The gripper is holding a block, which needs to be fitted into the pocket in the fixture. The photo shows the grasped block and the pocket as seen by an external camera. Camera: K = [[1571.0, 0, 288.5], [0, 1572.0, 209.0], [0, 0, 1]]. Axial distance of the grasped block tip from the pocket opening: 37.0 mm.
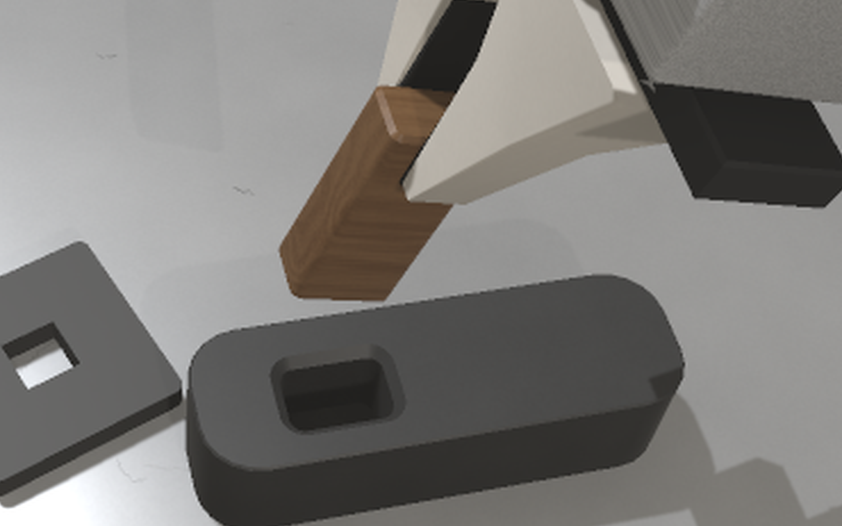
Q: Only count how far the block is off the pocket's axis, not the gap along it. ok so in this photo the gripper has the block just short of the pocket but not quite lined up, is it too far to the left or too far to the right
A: too far to the left
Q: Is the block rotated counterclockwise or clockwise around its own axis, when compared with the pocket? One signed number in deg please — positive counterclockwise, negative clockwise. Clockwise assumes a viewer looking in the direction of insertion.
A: 0.0
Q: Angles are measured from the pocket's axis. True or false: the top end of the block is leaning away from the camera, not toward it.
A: True
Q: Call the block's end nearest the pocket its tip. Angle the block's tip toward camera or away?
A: away
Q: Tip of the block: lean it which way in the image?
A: Right
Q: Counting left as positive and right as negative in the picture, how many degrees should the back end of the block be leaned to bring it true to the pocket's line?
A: 16.7°
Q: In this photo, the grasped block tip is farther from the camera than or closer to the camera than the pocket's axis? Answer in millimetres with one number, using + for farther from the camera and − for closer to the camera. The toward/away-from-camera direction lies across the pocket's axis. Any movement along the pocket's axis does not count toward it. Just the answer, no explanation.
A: -2.8
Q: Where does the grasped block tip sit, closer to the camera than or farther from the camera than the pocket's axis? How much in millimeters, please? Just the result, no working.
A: 2.8 mm closer
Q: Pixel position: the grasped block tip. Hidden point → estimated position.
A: x=331, y=275
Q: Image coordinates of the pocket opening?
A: x=337, y=388
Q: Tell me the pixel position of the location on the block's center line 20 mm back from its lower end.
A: x=384, y=195
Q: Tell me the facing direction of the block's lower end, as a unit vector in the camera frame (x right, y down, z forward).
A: [-0.37, 0.62, 0.70]
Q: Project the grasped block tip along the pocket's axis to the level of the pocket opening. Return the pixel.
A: x=311, y=397
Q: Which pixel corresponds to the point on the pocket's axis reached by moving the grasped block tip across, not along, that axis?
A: x=360, y=265
